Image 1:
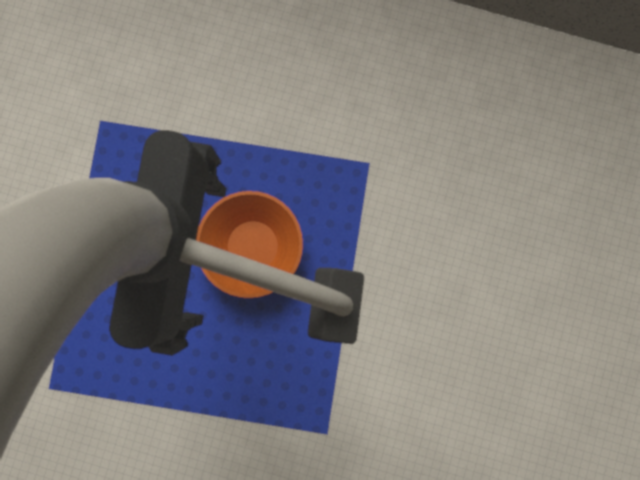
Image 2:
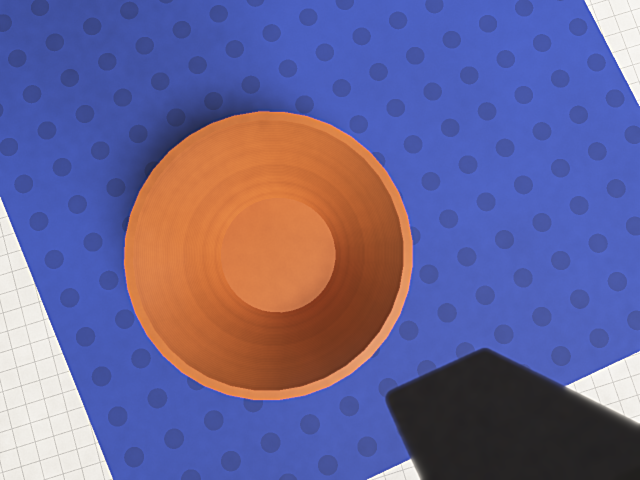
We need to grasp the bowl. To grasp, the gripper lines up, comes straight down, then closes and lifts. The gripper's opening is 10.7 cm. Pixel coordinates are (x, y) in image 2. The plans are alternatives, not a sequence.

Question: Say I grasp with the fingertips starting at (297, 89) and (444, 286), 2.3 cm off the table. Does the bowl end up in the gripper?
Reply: No

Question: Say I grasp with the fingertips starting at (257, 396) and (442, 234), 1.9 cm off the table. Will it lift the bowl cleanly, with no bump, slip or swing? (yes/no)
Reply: no

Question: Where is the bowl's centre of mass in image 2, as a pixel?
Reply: (275, 253)
